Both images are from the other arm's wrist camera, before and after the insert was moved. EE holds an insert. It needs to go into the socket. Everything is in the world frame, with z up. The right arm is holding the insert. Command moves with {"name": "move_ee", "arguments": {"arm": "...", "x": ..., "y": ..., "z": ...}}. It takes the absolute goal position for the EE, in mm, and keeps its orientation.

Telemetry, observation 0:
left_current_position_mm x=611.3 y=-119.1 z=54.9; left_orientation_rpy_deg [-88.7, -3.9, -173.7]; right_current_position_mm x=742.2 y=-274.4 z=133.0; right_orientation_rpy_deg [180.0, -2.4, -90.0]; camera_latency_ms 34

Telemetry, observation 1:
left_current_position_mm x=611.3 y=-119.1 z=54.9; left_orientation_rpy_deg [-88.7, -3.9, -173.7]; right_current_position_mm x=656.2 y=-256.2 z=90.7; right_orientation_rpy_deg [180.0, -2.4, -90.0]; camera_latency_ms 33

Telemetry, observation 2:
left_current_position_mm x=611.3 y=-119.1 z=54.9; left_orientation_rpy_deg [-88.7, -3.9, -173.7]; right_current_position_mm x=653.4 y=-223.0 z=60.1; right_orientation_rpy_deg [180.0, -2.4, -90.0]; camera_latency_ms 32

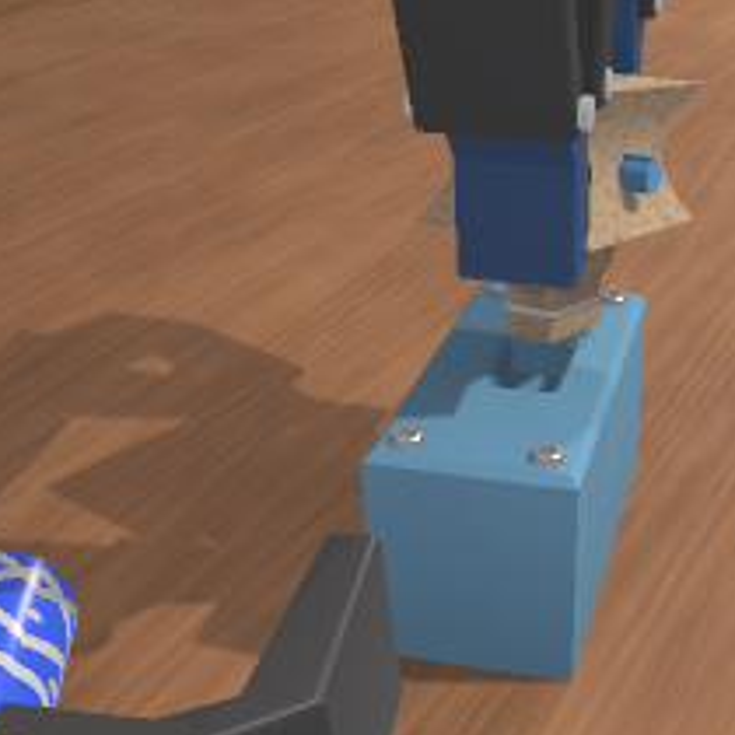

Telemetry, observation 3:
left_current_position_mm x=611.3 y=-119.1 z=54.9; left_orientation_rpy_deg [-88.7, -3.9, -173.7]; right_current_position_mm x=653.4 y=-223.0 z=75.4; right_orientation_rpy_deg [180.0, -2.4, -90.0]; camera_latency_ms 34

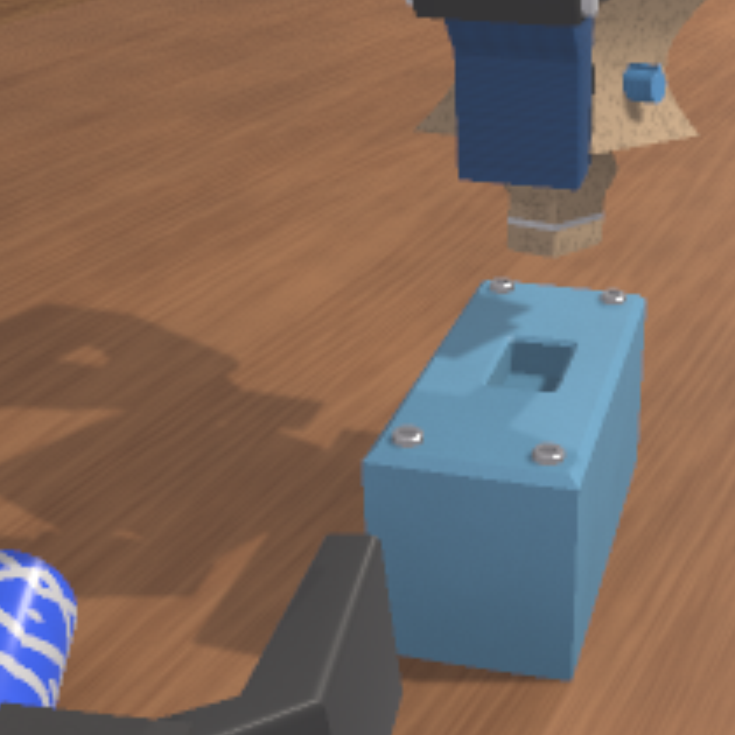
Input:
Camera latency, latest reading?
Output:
34 ms
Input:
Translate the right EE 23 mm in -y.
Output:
{"name": "move_ee", "arguments": {"arm": "right", "x": 653.4, "y": -246.0, "z": 75.4}}
